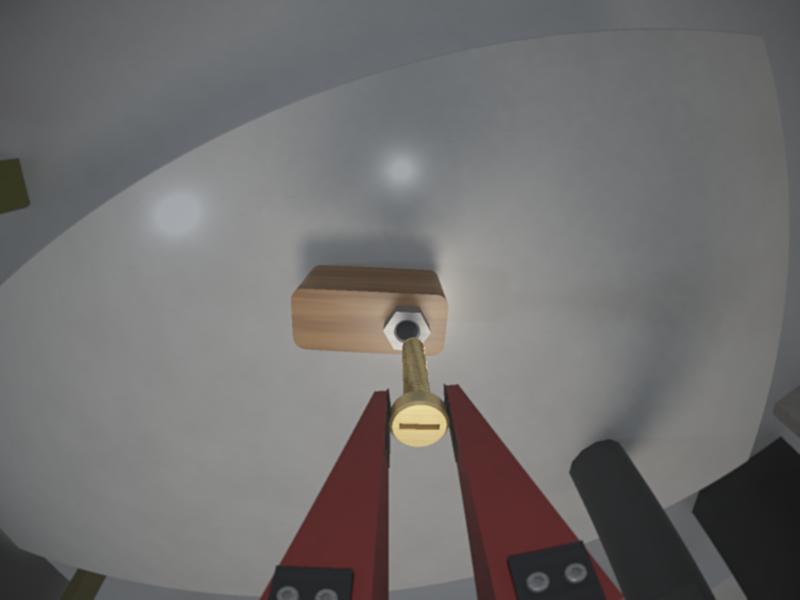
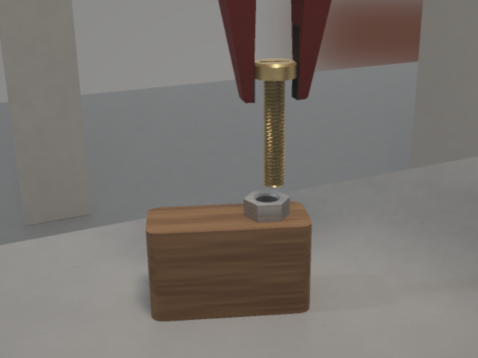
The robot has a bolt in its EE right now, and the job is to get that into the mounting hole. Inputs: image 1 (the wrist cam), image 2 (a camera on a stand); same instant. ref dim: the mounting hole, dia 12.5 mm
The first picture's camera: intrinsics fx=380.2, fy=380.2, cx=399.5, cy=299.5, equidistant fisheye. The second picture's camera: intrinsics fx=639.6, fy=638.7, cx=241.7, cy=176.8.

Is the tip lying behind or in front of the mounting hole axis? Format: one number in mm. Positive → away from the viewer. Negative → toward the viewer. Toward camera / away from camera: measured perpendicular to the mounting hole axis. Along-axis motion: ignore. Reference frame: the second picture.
-4.1
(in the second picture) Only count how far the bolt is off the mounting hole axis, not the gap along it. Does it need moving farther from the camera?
Yes.
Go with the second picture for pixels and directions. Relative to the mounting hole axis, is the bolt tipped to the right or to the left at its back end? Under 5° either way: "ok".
ok
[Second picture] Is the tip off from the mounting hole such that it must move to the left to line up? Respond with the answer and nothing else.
yes
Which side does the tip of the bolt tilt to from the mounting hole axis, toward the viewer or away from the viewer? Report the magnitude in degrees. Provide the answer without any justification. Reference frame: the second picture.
0°
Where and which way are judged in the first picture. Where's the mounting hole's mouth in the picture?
[407, 331]
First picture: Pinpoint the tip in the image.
[412, 347]
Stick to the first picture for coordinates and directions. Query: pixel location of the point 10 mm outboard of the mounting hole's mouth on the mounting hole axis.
[407, 339]
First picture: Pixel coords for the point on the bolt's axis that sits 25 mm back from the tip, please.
[414, 370]
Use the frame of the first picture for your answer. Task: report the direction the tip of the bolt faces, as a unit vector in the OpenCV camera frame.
[-0.01, -0.34, 0.94]
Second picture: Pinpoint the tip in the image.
[273, 184]
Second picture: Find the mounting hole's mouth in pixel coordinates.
[266, 197]
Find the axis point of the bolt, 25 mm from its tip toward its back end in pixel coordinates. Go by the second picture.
[274, 140]
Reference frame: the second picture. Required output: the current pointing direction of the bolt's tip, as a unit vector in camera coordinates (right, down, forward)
[0.01, 0.95, 0.33]
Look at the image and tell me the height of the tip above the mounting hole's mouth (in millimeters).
9.4 mm
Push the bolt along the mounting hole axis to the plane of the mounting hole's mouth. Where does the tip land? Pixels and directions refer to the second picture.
[273, 200]
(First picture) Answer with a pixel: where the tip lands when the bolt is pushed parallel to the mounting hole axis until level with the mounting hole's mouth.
[412, 339]
